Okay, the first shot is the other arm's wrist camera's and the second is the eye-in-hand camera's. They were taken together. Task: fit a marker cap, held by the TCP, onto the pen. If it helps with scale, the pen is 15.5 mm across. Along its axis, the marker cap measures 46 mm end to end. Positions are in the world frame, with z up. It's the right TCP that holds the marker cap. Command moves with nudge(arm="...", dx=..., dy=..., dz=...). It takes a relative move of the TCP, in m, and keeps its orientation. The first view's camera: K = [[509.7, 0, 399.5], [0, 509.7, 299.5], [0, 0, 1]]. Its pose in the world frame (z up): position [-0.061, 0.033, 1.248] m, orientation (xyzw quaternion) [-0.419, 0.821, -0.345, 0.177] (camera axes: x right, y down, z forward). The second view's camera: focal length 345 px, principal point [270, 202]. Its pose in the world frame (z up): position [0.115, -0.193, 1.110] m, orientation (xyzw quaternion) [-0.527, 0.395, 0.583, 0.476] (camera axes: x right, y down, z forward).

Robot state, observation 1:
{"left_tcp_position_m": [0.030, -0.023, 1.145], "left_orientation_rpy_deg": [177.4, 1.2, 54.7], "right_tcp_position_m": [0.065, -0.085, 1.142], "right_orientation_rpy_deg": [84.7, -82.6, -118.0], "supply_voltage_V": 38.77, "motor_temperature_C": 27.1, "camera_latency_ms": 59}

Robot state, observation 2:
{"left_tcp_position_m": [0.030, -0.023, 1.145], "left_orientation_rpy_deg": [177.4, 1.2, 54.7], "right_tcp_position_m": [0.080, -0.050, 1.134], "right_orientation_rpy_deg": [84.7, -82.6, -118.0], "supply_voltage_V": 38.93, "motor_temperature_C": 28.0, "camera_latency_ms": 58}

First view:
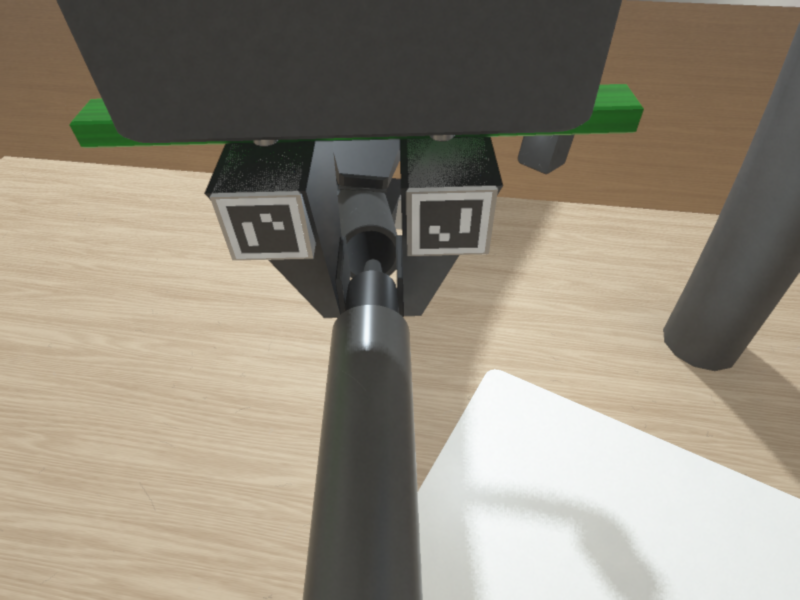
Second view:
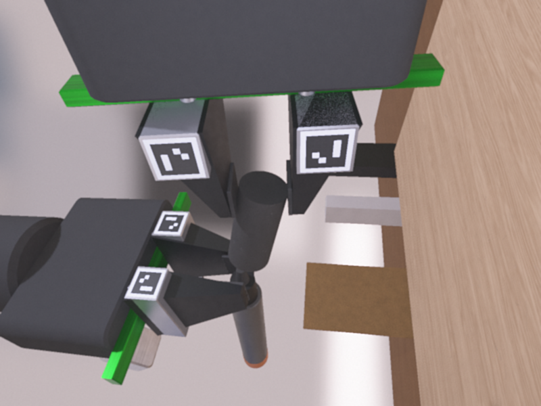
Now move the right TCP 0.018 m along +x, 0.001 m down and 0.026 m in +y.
nudge(arm="right", dx=0.018, dy=0.026, dz=-0.001)

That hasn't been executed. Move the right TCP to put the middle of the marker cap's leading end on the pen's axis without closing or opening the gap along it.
nudge(arm="right", dx=-0.001, dy=-0.001, dz=0.005)

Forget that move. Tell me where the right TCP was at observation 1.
[0.065, -0.085, 1.142]
